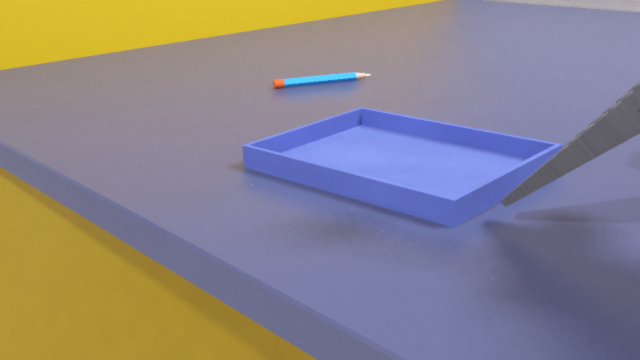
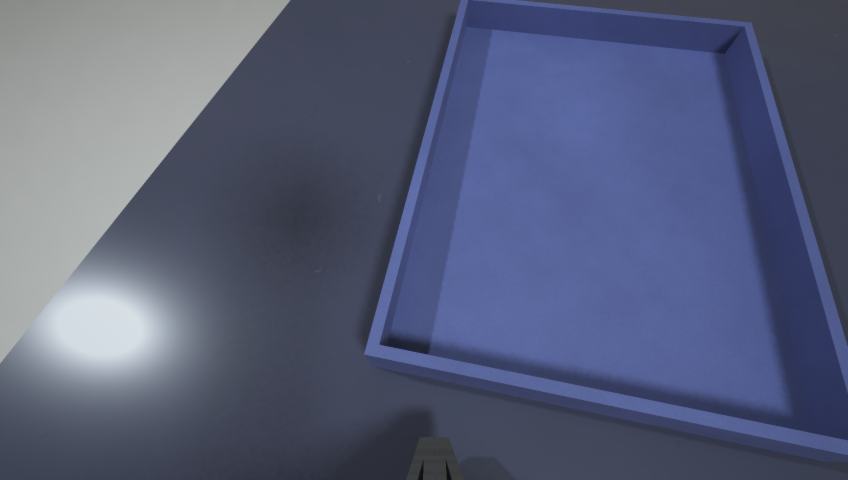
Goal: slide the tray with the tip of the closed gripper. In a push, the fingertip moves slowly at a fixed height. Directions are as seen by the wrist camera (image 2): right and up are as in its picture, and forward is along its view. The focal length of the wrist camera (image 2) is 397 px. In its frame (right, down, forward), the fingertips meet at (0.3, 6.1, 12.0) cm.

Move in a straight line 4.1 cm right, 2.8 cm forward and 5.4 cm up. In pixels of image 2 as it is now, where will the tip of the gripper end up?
(542, 261)

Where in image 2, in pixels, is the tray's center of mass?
(590, 171)

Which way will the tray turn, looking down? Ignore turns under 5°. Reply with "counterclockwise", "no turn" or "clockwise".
no turn

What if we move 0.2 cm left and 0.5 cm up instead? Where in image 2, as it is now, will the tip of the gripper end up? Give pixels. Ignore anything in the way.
(427, 428)
